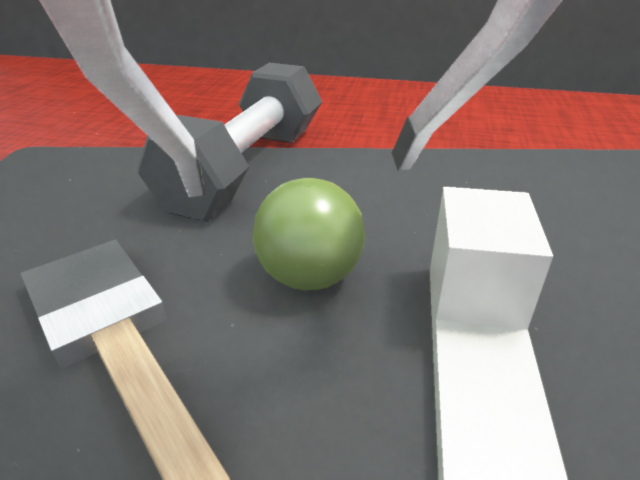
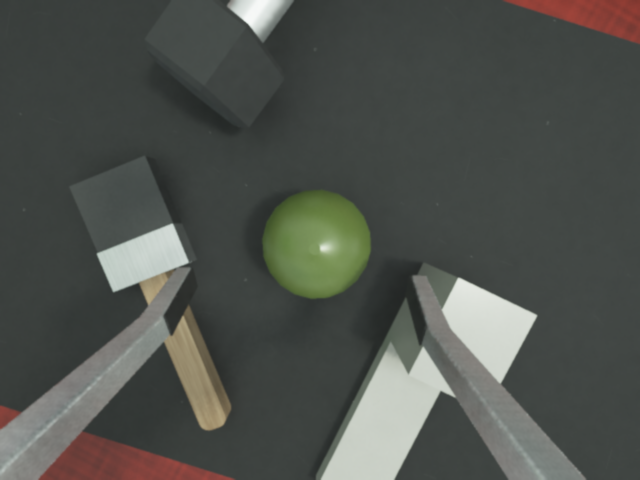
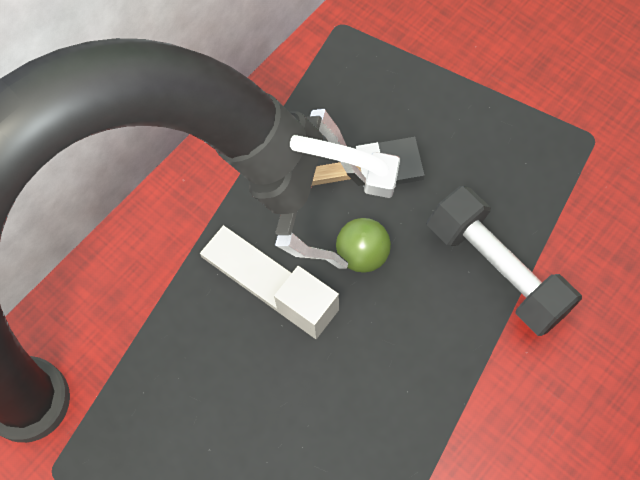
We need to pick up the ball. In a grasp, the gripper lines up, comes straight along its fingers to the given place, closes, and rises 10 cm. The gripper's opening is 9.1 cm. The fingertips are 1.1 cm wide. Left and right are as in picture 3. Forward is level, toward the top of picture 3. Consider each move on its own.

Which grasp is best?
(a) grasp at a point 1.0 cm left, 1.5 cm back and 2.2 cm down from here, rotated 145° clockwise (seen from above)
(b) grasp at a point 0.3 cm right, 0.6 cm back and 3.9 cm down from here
(b)

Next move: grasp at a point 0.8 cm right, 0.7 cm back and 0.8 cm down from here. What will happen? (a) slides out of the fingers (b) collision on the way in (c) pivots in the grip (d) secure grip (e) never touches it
e

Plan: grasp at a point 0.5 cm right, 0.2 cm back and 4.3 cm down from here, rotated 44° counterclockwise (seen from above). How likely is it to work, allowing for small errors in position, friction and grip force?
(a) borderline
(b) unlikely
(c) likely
c

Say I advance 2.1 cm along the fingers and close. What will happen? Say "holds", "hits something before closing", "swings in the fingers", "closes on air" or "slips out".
slips out

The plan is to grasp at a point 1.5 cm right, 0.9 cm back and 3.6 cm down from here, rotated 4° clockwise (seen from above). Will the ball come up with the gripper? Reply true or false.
true

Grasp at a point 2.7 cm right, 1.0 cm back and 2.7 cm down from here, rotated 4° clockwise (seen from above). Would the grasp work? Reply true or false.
false

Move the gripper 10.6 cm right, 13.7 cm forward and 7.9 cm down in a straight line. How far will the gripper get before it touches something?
About 3.4 cm

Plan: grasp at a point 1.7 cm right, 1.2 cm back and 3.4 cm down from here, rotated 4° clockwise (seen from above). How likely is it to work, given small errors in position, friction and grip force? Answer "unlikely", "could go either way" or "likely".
likely

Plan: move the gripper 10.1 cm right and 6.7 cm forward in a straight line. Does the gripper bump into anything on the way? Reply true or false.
false
